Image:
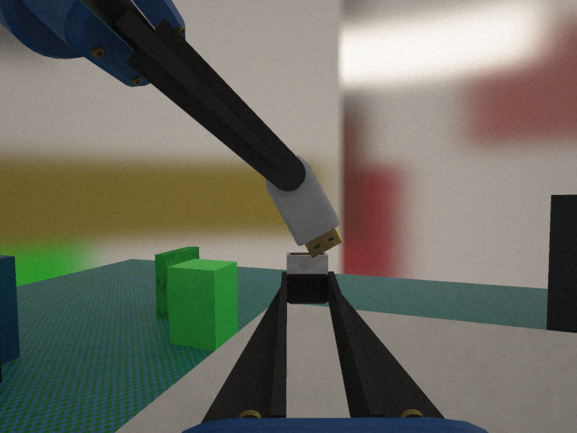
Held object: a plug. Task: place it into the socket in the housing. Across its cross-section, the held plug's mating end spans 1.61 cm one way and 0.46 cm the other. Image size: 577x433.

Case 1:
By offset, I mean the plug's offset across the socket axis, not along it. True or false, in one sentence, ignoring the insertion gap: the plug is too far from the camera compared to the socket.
False, it is not too far from the camera.
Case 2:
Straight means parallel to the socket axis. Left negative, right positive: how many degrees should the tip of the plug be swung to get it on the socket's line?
-28°
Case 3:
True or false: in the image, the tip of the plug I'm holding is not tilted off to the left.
True
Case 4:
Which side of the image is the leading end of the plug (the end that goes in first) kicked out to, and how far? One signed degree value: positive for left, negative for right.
-28°
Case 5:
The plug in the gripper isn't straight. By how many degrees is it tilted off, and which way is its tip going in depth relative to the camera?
4°, tip away from the camera
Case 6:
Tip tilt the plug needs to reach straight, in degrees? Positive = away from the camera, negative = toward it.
-4°
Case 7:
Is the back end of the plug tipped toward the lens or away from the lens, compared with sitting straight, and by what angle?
Toward the lens, 4°
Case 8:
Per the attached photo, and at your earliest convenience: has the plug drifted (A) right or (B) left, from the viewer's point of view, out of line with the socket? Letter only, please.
A
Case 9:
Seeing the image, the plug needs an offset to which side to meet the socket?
The left
